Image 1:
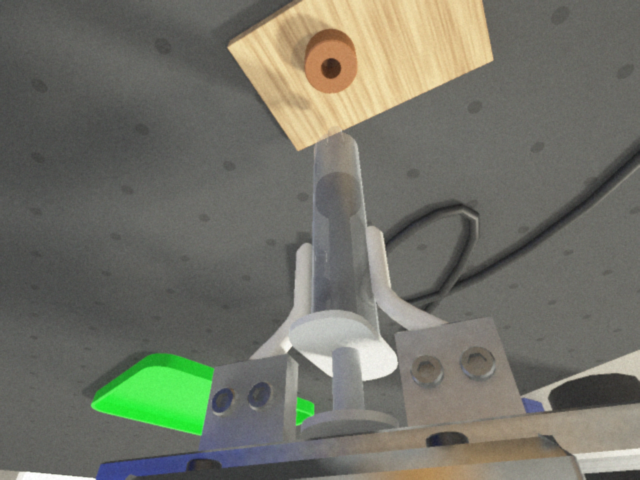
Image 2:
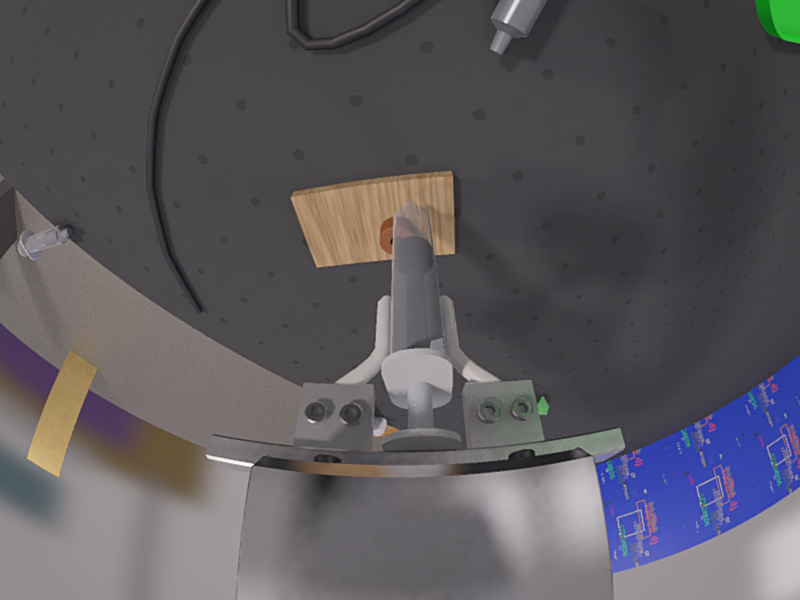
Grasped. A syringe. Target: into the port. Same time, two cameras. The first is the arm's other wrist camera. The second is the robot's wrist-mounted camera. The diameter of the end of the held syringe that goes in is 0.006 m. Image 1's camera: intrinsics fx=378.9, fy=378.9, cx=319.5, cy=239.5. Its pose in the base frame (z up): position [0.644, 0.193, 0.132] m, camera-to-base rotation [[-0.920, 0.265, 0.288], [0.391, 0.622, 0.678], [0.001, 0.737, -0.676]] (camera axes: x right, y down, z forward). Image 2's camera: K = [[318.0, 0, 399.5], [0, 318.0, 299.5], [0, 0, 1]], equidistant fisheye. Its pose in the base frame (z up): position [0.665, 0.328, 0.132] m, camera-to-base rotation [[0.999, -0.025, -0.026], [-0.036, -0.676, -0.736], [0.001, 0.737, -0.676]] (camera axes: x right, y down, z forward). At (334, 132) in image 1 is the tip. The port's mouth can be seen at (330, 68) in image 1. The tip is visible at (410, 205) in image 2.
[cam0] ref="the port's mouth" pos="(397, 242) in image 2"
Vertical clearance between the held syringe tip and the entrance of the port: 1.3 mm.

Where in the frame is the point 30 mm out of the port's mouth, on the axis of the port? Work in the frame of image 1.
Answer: (333, 120)

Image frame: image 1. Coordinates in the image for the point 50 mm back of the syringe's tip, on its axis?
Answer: (340, 238)

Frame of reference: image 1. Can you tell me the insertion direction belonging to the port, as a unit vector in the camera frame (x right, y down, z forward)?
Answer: [0.00, -0.74, 0.68]

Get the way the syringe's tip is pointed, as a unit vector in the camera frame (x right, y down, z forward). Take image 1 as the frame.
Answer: [0.00, -0.74, 0.68]

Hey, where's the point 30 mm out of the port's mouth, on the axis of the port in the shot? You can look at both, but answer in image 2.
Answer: (396, 288)

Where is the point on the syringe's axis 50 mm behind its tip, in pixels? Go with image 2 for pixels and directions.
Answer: (415, 291)

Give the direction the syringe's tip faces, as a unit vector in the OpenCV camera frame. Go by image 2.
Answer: [0.00, -0.74, 0.68]

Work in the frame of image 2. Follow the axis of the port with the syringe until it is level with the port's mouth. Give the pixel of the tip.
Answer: (410, 203)

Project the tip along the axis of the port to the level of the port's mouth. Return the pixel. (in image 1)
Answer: (334, 130)

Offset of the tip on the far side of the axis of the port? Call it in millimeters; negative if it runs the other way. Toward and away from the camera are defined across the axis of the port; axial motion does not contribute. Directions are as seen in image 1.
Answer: 21.1

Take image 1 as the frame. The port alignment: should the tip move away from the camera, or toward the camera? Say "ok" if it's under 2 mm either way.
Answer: Toward

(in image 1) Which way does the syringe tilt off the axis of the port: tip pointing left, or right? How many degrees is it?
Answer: 0°
